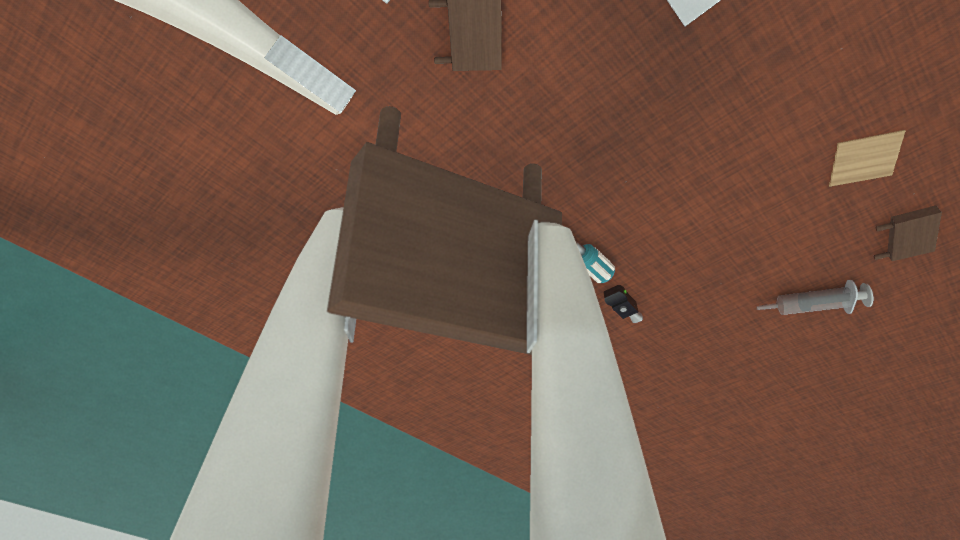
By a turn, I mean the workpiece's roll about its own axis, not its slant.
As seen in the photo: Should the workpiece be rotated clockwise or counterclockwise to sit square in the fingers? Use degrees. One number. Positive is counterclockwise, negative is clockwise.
27
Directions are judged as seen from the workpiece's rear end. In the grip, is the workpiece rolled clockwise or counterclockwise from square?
Clockwise
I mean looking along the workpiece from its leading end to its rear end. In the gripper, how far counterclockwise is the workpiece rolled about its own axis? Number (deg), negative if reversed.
27
